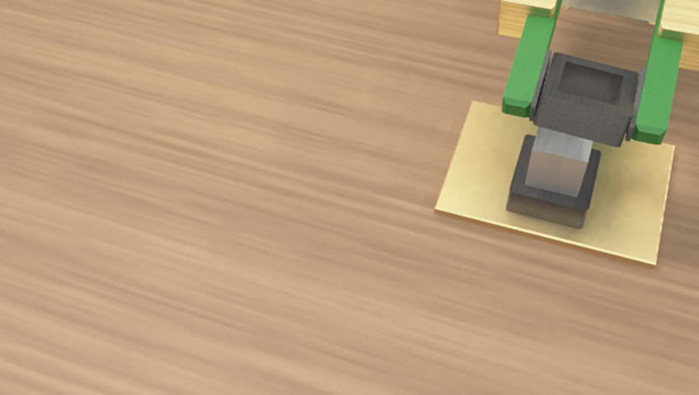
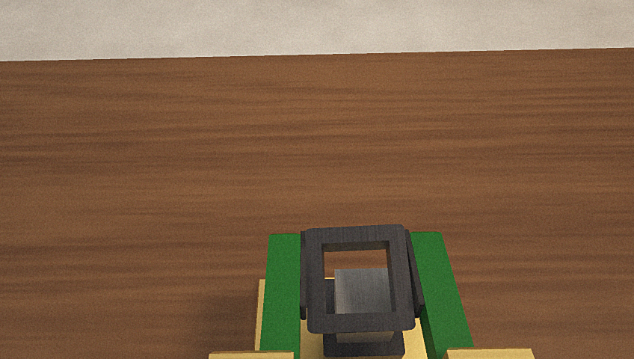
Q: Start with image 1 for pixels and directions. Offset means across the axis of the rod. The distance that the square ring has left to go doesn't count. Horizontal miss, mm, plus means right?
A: 3.4 mm

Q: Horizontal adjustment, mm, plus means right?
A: -3.4 mm

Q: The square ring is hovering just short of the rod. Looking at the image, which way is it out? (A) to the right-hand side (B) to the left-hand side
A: A

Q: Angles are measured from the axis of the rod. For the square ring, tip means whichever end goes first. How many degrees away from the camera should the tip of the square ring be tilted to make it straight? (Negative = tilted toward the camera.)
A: 14.6°

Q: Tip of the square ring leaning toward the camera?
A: Yes

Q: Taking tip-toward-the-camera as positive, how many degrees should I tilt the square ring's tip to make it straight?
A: -14.6 degrees

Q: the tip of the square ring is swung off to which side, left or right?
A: left
